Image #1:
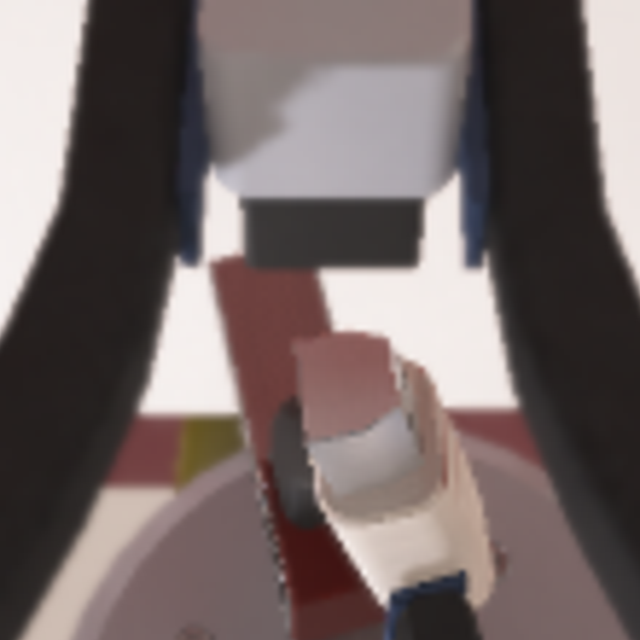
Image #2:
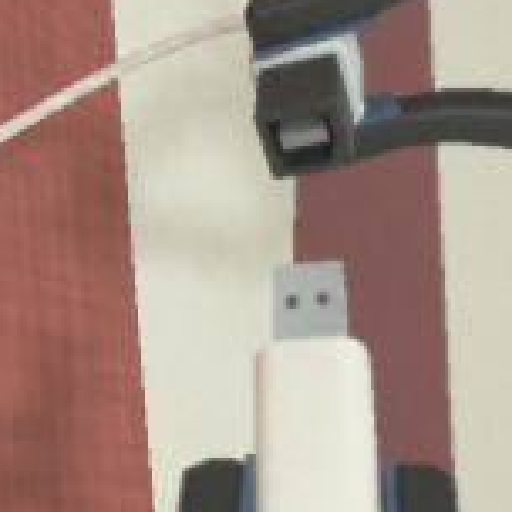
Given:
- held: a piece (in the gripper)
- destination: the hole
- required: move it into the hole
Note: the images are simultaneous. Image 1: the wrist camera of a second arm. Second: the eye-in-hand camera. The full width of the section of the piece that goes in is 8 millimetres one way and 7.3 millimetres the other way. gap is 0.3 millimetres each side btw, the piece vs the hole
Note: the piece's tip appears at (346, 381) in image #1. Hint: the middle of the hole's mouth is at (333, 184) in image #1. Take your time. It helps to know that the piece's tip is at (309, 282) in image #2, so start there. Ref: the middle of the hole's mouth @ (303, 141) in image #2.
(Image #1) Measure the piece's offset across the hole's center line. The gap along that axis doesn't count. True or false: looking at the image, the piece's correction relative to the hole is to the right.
False
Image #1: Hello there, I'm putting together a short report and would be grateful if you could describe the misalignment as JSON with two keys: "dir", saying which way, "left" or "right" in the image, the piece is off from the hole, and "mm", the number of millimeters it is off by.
{"dir": "right", "mm": 1.2}
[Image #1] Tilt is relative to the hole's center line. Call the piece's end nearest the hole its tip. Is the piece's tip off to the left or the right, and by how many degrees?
The left, 12°
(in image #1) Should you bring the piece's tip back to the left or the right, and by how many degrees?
The right, 12°
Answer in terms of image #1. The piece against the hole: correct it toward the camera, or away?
away
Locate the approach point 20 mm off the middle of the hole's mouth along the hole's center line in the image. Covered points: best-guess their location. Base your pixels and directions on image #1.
(331, 311)
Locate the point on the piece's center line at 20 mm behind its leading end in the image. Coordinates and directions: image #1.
(392, 472)
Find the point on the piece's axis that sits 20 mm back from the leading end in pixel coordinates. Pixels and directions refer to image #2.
(314, 426)
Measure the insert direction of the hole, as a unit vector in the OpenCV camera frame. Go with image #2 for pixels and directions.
[0.02, -0.64, 0.77]
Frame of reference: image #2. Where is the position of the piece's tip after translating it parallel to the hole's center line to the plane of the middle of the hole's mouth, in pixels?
(315, 146)
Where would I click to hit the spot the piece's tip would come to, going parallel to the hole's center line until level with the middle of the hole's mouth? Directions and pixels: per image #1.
(351, 204)
